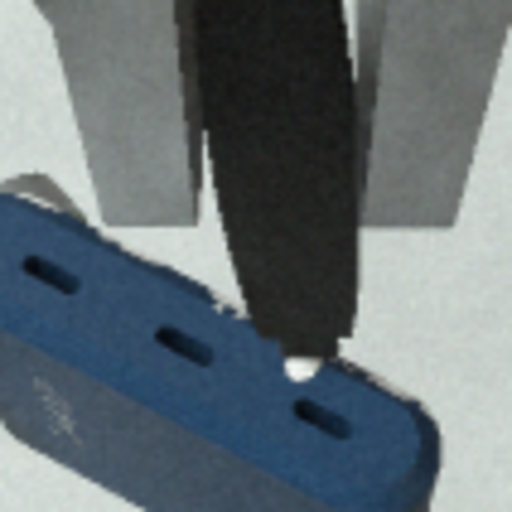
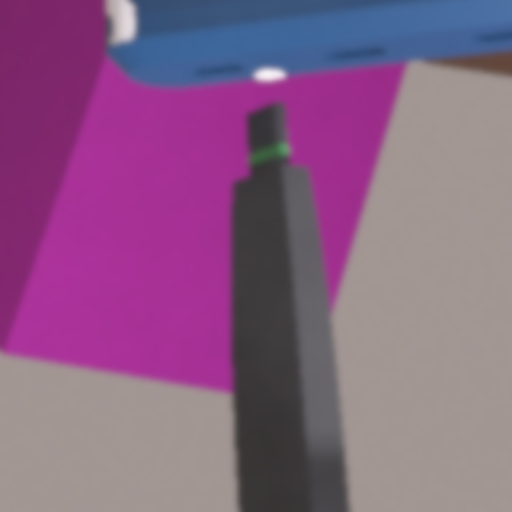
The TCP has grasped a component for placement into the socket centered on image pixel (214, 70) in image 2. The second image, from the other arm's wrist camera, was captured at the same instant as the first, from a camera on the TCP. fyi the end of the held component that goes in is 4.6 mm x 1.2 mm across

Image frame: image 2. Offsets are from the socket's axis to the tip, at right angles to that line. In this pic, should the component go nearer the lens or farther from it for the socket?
Nearer

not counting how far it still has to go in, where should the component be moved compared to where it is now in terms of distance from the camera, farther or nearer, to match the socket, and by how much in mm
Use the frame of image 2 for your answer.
nearer, 1.8 mm

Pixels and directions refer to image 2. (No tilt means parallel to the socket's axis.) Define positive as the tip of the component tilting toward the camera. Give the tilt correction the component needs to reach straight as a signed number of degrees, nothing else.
2

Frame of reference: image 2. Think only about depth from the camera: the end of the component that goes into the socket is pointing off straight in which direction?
Away from the camera

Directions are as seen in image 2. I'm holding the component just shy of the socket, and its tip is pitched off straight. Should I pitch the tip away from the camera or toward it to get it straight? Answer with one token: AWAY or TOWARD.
TOWARD

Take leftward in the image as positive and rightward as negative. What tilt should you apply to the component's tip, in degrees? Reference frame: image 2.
-4°

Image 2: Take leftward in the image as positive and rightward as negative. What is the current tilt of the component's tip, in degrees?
4°

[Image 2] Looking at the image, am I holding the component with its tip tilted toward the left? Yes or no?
Yes

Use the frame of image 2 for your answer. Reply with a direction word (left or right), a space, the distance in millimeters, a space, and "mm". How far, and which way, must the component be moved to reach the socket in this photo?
left 4.1 mm
